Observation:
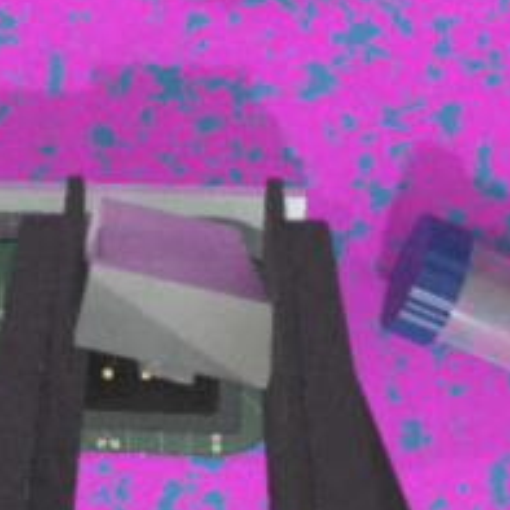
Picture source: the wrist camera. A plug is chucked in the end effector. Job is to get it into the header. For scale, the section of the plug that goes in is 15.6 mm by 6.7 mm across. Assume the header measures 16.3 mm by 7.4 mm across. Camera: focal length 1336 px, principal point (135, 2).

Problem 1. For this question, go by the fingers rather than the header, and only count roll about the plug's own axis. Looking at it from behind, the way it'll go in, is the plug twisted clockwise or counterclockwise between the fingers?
clockwise

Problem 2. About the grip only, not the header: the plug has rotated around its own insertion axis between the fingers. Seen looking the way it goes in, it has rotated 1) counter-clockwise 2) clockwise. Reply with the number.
2

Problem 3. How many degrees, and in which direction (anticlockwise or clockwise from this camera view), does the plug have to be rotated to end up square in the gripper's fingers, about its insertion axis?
13°, anticlockwise

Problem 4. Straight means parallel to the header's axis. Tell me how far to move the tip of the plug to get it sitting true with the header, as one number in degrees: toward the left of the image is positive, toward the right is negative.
-7°

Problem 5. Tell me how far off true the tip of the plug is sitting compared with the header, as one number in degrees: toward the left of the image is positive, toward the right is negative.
7°

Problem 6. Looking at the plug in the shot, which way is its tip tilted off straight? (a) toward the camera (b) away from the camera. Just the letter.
b

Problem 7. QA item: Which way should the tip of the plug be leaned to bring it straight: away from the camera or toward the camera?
The tip should be leaned 2° toward the camera.

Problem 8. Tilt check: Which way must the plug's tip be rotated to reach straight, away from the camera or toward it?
The tip must be rotated 2° toward the camera.

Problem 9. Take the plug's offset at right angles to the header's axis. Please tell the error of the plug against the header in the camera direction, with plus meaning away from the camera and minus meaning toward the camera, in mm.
-16.2 mm

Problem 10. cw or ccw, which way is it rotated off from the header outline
cw

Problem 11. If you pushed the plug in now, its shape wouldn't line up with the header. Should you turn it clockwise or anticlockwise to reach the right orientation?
Turn it anticlockwise.
